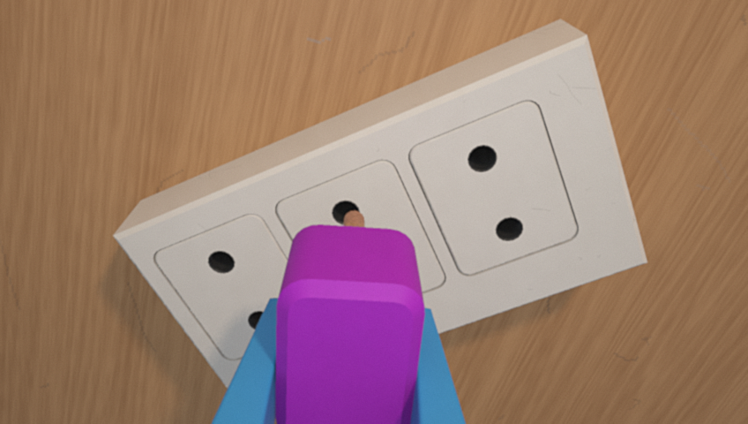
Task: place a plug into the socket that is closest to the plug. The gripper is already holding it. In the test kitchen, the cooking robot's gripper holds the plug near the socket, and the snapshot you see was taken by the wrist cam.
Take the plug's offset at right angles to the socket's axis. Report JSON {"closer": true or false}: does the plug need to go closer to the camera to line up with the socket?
{"closer": false}
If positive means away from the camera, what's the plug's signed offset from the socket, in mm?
-1.1 mm
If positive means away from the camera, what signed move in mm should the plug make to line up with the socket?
+1.1 mm
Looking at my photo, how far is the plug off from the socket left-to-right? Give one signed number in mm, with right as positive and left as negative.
-2.5 mm
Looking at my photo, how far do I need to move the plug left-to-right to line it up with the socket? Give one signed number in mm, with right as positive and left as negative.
+2.5 mm
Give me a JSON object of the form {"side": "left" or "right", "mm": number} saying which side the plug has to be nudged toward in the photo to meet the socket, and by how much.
{"side": "right", "mm": 2.5}
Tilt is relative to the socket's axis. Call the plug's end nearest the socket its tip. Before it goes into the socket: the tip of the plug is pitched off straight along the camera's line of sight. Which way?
Away from the lens
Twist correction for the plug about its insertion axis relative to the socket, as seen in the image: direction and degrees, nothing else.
counterclockwise 28°
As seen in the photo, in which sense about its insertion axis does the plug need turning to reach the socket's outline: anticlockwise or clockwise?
anticlockwise
